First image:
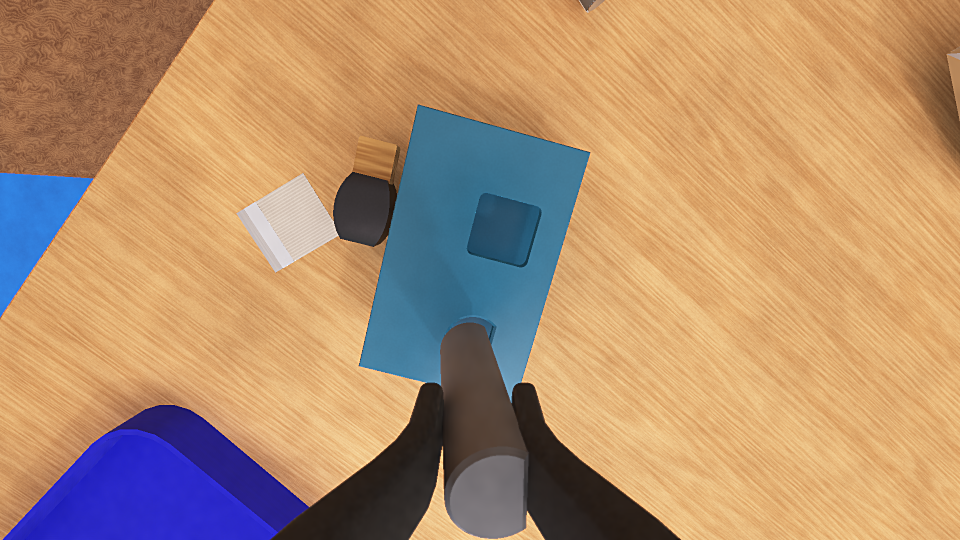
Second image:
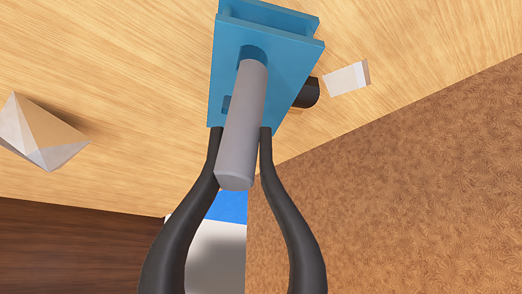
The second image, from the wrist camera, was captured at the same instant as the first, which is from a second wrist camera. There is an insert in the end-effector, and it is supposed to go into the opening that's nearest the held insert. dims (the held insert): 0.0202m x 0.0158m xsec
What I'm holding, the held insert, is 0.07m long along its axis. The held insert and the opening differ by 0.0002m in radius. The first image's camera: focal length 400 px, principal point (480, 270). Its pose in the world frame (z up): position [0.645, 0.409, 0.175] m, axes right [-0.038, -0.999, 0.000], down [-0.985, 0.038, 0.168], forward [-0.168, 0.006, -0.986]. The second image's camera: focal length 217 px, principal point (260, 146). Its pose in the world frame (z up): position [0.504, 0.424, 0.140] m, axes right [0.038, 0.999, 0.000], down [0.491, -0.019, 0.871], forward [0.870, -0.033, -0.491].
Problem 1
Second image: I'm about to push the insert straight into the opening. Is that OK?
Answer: No. Swing the insert's rear end 6° right, pivoting on its tip. Twist it 15° clockwise, as seen from its rear end. Shift the insert 1.5 mm left and 1.2 mm to the near side. Then push it straight in.
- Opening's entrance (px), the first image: (472, 343)
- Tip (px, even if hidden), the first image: (468, 348)
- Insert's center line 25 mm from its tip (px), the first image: (475, 381)
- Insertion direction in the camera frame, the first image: [0.00, -0.17, 0.99]
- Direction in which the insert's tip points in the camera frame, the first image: [-0.11, -0.21, 0.97]
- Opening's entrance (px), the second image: (249, 61)
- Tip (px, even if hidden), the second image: (251, 72)
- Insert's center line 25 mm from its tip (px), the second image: (245, 104)
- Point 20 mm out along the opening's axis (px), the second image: (248, 85)
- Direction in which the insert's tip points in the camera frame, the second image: [0.11, -0.85, 0.52]
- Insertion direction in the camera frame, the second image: [0.00, -0.87, 0.49]
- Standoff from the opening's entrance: 8.1 mm
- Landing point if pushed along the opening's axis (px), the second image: (251, 63)
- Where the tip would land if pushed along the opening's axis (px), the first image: (469, 340)
